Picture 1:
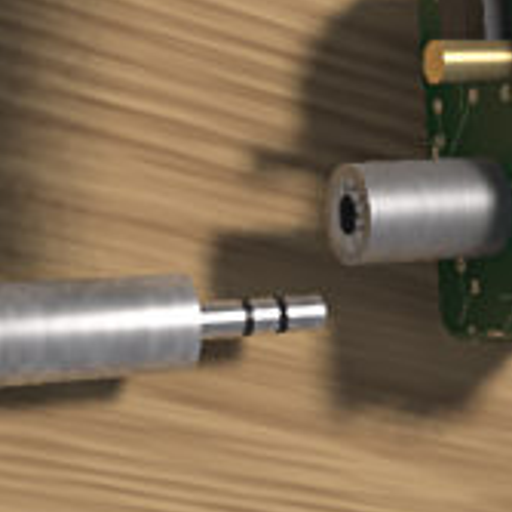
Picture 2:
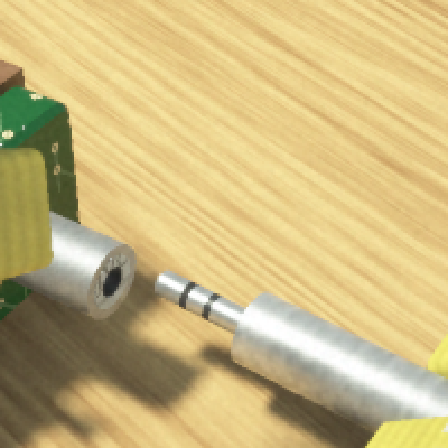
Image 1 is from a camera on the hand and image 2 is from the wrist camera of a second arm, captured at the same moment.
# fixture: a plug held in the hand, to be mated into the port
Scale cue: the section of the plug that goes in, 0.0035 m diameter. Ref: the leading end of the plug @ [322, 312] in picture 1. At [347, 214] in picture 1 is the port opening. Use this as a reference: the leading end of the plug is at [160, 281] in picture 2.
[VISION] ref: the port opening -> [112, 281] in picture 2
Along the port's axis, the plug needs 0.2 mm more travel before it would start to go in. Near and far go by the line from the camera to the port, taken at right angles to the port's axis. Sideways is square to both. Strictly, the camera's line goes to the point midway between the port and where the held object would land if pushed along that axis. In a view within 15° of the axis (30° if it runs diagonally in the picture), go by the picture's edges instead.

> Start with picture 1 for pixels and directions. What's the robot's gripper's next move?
Swing the plug's tail end 2.9 degrees nearer to the camera, pivoting on its tip. Shift the plug 9.1 mm toward the top of the picture and 6.6 mm nearer to the camera. Then slide it straight in.
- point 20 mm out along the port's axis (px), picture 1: [144, 226]
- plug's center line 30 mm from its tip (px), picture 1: [17, 333]
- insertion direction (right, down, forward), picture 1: [0.92, -0.08, 0.38]
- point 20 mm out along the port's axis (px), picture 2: [252, 344]
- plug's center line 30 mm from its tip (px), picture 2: [365, 383]
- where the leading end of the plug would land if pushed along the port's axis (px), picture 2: [158, 280]
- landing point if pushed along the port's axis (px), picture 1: [324, 312]

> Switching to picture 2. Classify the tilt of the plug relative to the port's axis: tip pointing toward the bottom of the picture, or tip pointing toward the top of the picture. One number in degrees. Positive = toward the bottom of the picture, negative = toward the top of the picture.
-2.5

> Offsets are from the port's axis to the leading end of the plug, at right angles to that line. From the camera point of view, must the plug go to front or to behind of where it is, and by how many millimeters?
To front, 10.9 mm

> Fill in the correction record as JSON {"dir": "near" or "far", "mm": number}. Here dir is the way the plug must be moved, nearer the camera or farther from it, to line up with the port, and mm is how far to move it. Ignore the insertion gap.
{"dir": "near", "mm": 10.9}
